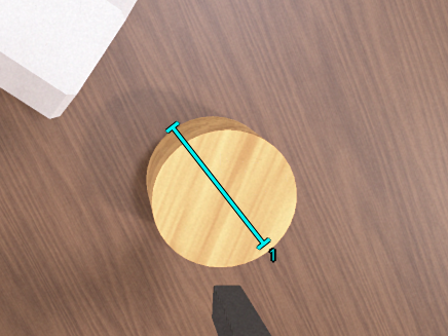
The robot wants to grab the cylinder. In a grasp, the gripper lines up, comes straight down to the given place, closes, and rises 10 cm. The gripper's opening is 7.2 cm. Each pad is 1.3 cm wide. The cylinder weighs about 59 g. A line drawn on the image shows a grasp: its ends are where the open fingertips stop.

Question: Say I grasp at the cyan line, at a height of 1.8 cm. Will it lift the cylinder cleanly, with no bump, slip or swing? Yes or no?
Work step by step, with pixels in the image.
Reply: Open fingertips: (172, 127) and (263, 243)
Way in: clear.
The fingers overlap it by 1.3 cm from their tips.
Width at the pads: 6.2 cm
Once gripped, the pads press on it head-on.
Weight: about 59 g
Center of mass: (216, 189), 0.1 cm horizontally from the middle of where it's gripped
The pads can hold that.
Answer: Yes
